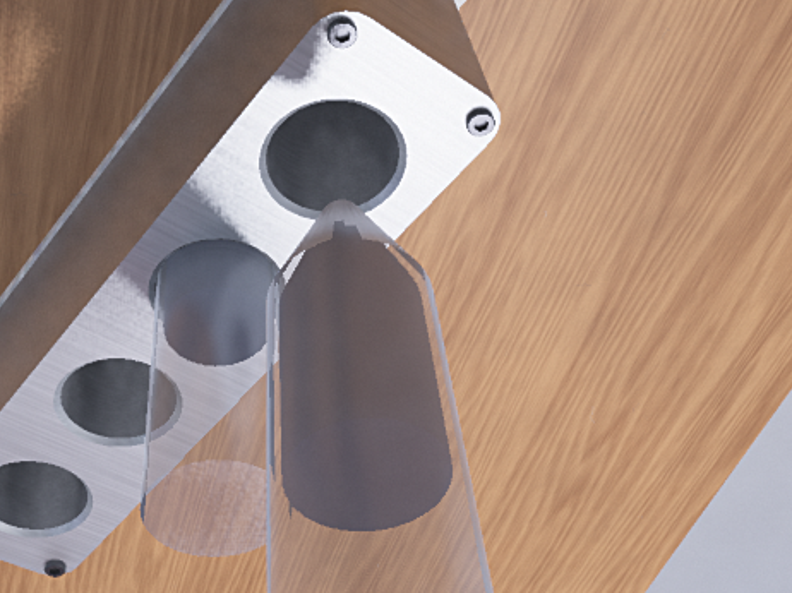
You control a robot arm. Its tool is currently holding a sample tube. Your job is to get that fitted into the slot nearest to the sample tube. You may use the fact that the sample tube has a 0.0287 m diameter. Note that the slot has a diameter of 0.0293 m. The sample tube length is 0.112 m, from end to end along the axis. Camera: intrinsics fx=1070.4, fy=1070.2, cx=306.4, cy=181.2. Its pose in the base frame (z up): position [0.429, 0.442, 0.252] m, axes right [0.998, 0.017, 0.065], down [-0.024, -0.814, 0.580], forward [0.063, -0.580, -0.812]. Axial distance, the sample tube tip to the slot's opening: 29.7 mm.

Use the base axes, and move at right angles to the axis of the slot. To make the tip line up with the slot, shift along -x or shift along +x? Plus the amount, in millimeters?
+x, 1.4 mm

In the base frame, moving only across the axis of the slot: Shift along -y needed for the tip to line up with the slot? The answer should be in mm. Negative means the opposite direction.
8.2

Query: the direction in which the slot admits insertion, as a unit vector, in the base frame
[0.00, 0.00, -1.00]

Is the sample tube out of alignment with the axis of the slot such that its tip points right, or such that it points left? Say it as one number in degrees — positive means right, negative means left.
2

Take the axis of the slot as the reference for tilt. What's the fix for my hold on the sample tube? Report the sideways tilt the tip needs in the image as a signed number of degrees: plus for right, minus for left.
-2°

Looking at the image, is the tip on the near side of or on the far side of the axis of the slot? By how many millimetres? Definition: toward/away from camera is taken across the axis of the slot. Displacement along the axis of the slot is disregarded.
near side, 8.3 mm

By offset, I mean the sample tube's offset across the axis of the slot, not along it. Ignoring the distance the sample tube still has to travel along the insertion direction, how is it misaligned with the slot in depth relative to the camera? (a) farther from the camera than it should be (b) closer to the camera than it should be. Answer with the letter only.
b

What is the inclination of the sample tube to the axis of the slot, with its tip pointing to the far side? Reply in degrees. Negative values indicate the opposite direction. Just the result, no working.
1

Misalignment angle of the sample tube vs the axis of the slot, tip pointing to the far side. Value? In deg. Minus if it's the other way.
1

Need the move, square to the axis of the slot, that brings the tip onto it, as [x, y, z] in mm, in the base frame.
[1.4, -8.2, 0.0]

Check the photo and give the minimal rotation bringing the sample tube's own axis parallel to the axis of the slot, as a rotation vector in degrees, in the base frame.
[1, 2, 0]

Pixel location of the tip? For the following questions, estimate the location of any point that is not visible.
[341, 214]

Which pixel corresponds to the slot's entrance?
[333, 162]

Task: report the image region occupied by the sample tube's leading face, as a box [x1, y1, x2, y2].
[322, 199, 359, 229]

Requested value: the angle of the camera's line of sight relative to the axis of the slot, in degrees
35 degrees

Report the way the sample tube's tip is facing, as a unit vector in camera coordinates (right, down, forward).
[-0.03, -0.57, 0.82]

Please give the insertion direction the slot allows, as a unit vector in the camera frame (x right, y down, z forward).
[-0.07, -0.58, 0.81]

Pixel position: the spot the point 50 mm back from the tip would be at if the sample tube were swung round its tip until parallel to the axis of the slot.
[370, 413]

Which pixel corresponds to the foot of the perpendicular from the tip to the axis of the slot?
[346, 248]

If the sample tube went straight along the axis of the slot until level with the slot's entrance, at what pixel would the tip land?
[328, 130]
